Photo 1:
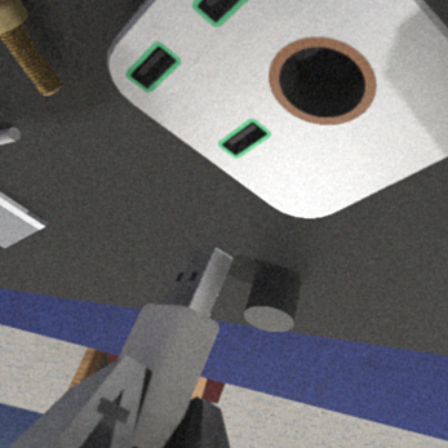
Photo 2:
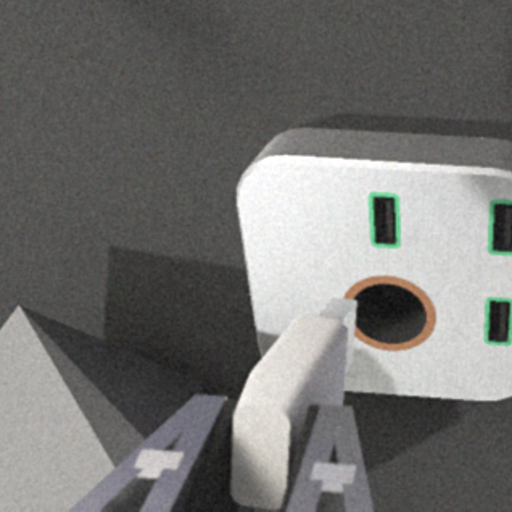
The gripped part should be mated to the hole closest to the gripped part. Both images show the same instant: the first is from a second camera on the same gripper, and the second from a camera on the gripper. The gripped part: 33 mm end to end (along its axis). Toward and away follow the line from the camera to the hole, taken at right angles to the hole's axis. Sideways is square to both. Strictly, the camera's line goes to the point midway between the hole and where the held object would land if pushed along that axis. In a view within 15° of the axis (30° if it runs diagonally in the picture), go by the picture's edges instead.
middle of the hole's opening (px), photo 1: (244, 139)
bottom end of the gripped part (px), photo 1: (208, 254)
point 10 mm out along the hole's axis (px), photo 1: (233, 169)
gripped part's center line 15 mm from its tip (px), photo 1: (174, 330)
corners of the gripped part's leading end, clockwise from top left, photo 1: (183, 250), (216, 247), (234, 258), (201, 261)
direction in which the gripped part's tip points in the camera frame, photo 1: [0.31, -0.81, 0.50]
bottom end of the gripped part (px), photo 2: (342, 330)
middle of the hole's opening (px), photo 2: (384, 220)
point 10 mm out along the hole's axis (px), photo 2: (374, 247)
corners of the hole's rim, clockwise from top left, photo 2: (372, 195), (395, 197), (396, 244), (374, 243)
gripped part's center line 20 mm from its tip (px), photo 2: (299, 396)
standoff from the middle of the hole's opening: 32.9 mm
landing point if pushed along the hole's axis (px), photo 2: (381, 224)
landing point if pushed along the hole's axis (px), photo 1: (249, 139)
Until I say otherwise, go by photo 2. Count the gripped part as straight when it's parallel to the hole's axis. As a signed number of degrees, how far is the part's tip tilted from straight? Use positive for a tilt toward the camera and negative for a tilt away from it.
-14°
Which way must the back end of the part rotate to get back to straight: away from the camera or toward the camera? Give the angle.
Away from the camera, 14°
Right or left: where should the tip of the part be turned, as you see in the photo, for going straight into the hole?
left
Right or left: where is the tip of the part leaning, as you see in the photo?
right
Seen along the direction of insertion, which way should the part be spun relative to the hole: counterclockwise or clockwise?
It should be spun counterclockwise.
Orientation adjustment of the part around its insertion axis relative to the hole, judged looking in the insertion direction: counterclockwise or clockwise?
counterclockwise
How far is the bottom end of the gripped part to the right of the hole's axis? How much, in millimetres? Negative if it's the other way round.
-0.4
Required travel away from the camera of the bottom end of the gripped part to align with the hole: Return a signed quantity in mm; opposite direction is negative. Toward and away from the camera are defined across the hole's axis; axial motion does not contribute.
-1.2
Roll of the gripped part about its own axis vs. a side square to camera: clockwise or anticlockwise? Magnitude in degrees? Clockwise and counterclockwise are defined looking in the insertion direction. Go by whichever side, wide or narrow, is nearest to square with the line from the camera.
27 deg anticlockwise
